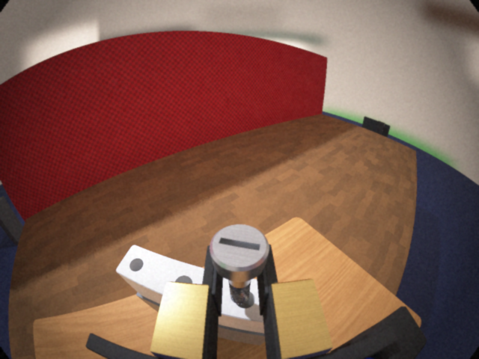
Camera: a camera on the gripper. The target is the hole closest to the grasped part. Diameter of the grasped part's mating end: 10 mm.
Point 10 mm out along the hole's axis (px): (245, 293)
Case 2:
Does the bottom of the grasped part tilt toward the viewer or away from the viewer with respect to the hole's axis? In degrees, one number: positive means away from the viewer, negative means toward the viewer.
-1
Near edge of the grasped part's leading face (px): (239, 304)
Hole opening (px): (245, 299)
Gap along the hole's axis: 8.7 mm
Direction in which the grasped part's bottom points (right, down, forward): [0.00, 0.84, 0.54]
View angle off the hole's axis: 18°
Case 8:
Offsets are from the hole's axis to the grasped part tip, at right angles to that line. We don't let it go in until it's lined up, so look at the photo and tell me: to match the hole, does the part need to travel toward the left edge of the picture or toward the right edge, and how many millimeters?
Toward the right edge, 2.8 mm
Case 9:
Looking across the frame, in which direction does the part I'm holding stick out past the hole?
To the left.
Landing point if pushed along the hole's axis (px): (239, 301)
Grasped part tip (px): (239, 296)
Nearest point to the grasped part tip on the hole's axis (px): (245, 294)
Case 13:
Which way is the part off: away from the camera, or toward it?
toward
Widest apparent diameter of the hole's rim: 21 px
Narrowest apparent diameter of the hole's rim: 18 px
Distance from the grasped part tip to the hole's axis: 3.0 mm
